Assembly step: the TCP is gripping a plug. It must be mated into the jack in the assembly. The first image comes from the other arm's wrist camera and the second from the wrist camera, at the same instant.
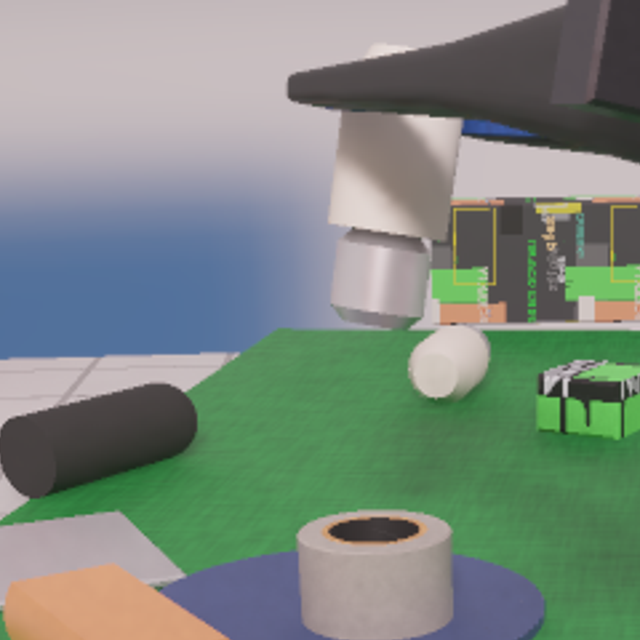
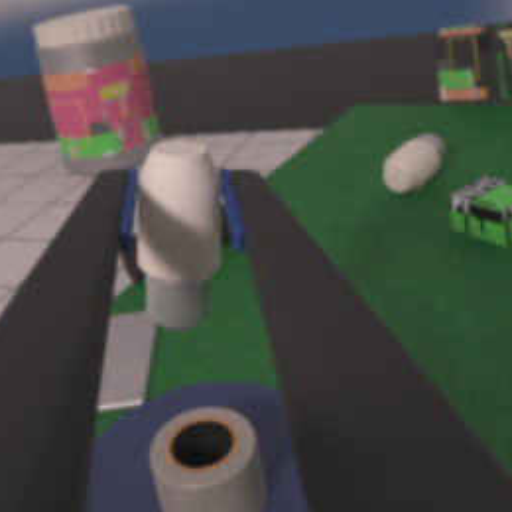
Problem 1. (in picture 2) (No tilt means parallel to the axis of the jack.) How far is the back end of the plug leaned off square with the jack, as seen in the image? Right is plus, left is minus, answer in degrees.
12°
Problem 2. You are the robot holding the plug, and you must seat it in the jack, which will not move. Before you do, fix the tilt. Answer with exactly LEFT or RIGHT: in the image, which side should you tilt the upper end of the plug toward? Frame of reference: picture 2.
LEFT
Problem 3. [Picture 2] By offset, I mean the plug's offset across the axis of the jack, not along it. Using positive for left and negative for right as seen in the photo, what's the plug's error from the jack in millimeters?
-1.1 mm
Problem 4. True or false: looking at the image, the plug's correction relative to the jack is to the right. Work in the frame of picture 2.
False
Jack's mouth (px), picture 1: (374, 530)
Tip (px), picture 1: (374, 324)
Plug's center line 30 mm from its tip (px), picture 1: (401, 123)
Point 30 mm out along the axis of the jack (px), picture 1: (367, 346)
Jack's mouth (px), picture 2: (201, 443)
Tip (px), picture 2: (178, 318)
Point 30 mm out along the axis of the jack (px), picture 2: (176, 330)
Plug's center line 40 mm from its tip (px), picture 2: (179, 148)
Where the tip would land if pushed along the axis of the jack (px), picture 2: (206, 445)
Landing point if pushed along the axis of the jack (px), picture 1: (382, 530)
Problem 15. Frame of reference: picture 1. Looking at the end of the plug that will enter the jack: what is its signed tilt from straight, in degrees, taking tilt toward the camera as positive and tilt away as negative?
6°
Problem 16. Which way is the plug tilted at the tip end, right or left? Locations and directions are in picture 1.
Left
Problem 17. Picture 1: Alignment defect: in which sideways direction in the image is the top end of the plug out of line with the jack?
Right
